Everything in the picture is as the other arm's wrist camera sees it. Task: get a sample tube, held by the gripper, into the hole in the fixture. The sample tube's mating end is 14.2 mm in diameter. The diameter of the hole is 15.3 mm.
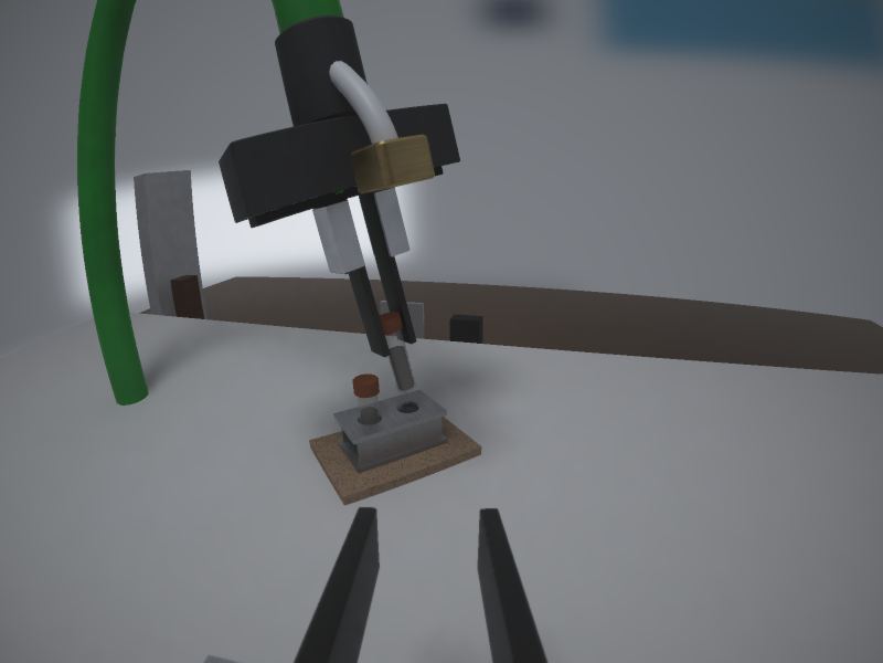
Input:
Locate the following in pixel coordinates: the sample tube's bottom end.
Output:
[407, 387]
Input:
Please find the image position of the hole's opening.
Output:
[408, 407]
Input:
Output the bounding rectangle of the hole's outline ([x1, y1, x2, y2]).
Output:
[397, 402, 418, 412]
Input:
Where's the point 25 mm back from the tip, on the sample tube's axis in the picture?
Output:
[398, 356]
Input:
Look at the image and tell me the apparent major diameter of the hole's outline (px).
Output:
21
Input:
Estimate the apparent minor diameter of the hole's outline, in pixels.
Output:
10
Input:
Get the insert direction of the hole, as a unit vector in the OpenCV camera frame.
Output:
[0.02, 0.94, 0.33]
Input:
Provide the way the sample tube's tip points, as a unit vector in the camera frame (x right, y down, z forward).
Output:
[0.22, 0.91, 0.36]
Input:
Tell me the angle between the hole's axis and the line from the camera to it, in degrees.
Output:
60.7
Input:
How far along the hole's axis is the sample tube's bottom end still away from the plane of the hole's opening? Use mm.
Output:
16.3 mm
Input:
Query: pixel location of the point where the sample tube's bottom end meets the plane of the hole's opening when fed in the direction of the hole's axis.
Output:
[408, 407]
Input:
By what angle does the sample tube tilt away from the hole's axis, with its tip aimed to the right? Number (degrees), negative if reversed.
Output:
+11.8
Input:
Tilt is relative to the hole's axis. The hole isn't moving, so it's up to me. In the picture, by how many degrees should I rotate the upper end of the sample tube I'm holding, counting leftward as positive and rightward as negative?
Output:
-11.8°
